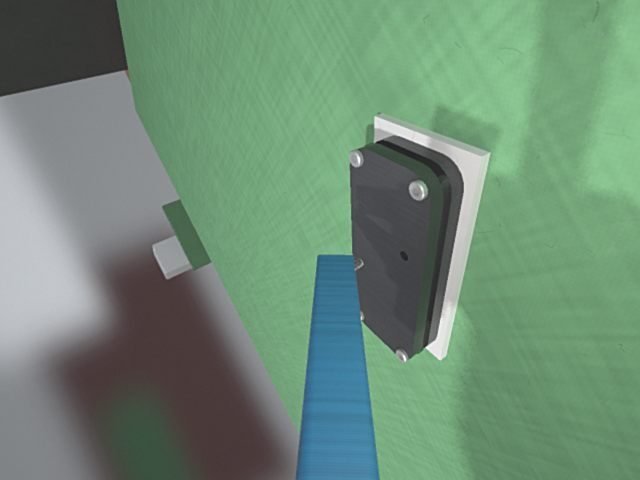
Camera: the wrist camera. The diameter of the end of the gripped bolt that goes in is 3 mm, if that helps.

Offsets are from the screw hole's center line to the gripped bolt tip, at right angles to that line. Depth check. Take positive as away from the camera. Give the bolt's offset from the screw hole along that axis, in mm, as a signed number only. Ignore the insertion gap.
-12

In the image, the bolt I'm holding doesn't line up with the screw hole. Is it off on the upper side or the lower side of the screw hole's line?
upper

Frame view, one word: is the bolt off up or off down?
up

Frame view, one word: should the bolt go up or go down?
down
